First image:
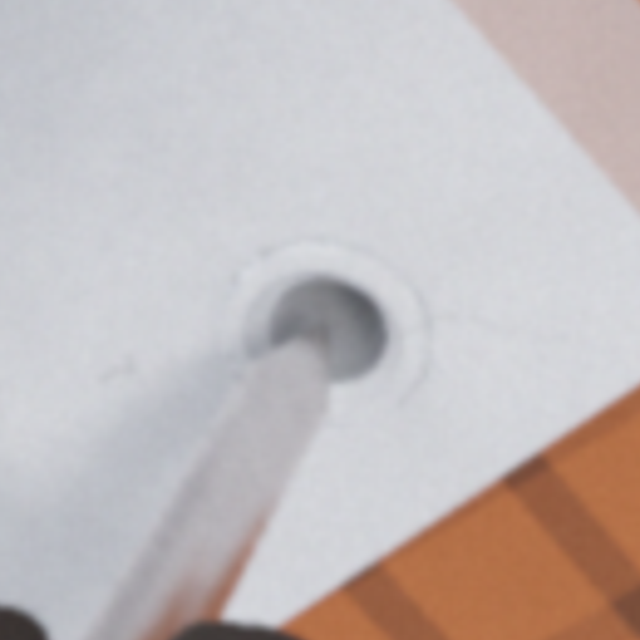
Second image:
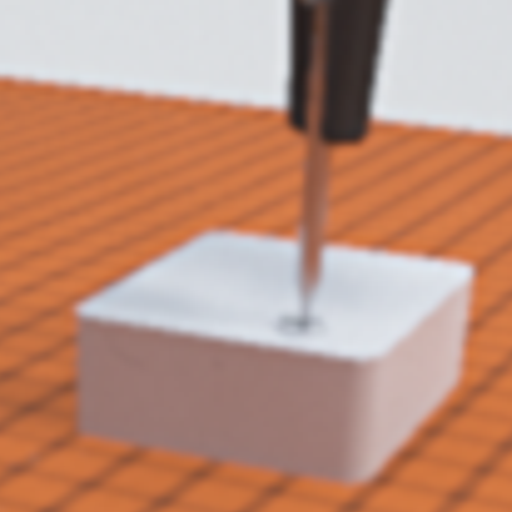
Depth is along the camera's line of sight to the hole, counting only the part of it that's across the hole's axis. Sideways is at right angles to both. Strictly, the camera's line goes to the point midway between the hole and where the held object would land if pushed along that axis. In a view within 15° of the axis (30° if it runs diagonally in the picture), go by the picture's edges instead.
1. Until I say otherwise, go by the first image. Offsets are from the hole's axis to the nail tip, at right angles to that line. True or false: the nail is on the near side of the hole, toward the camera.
True

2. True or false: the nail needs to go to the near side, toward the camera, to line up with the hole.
False
